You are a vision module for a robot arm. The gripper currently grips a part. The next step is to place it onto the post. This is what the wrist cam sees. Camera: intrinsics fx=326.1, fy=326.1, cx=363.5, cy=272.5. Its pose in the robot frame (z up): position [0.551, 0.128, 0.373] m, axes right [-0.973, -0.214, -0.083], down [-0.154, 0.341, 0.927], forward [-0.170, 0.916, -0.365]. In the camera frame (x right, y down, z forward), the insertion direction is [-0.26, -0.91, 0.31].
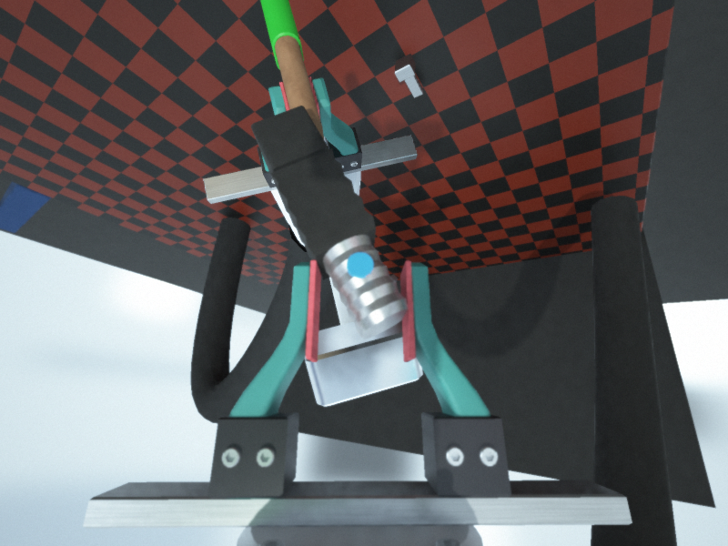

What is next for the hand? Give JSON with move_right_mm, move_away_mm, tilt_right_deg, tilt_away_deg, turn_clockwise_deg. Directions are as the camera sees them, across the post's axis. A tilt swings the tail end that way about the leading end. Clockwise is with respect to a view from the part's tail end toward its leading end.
{"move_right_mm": 9.5, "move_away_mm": 3.3, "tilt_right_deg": -12, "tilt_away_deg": 1, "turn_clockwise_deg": 0}
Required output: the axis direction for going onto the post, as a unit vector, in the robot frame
[0.34, 0.03, -0.94]
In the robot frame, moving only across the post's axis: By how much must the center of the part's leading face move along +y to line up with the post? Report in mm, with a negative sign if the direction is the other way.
1.3
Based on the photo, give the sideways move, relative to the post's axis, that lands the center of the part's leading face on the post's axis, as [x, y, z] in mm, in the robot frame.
[-9.4, 1.3, -3.4]
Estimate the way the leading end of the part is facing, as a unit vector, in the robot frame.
[0.52, 0.10, -0.85]
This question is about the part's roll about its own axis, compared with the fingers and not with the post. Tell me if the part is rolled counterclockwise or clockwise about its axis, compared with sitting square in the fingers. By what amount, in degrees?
0°
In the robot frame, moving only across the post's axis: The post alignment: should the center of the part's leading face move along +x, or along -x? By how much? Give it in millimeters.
-x, 9.4 mm
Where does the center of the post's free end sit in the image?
[310, 135]
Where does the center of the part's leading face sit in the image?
[285, 141]
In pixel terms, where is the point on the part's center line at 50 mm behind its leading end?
[346, 253]
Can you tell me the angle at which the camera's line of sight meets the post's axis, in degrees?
48°
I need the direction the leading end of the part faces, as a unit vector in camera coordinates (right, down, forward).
[-0.46, -0.83, 0.31]
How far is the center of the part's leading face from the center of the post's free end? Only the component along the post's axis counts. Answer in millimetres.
3.5 mm
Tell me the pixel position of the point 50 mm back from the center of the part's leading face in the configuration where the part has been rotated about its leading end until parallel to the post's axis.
[314, 266]
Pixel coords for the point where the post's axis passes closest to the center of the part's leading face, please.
[312, 142]
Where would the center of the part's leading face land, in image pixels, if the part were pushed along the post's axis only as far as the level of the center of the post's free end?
[283, 134]
